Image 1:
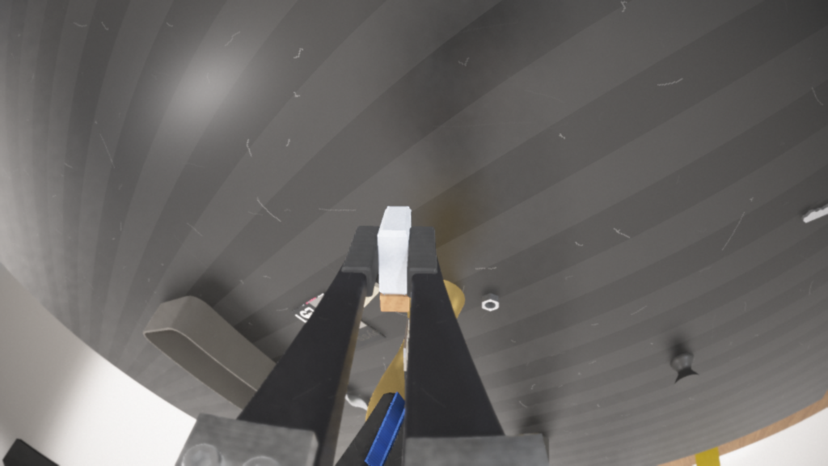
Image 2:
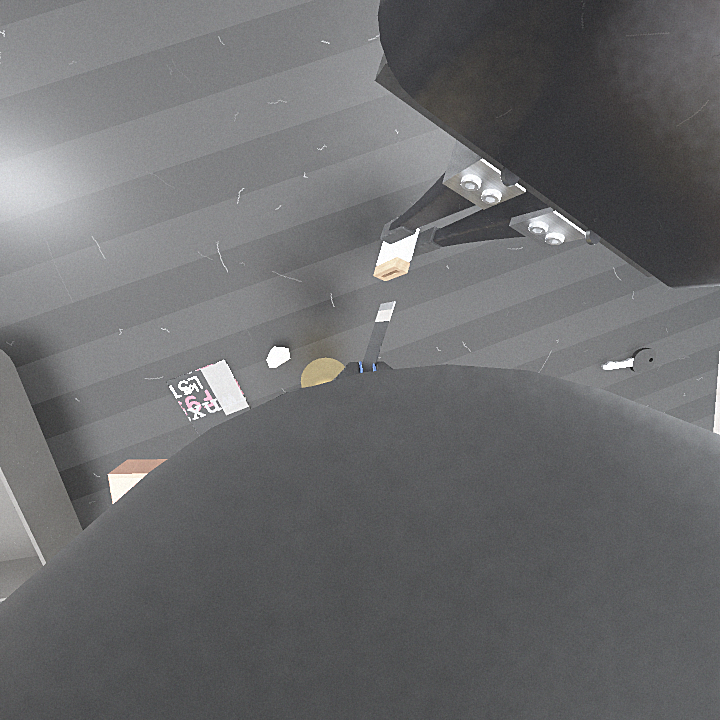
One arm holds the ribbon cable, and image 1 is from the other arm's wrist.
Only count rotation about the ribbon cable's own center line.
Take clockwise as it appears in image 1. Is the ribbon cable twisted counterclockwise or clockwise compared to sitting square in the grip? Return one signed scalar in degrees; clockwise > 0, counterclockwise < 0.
-21.1
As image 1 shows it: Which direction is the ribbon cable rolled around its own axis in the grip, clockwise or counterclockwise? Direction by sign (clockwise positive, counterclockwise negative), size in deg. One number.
-21.1
